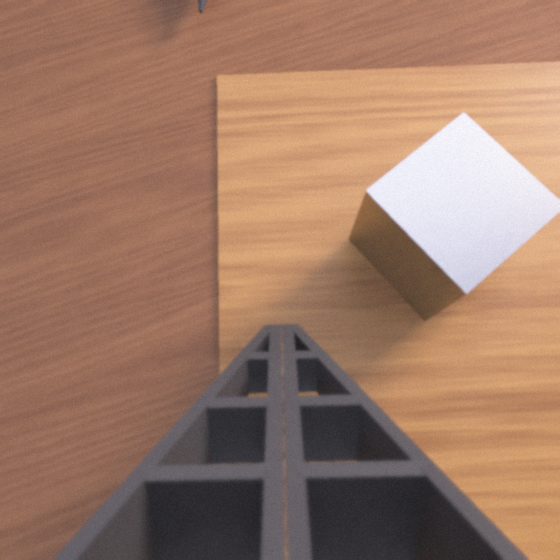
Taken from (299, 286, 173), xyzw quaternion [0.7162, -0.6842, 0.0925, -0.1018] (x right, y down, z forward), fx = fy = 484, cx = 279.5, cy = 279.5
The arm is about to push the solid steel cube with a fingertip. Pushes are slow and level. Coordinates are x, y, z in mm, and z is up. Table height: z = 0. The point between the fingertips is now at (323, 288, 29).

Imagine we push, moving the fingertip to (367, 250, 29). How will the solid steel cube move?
It slides, and turns clockwise by about 15° (seen from above).

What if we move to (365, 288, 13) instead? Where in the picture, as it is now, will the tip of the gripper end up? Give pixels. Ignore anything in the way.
(287, 223)

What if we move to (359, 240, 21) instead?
(430, 236)

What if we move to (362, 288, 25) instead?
(287, 219)
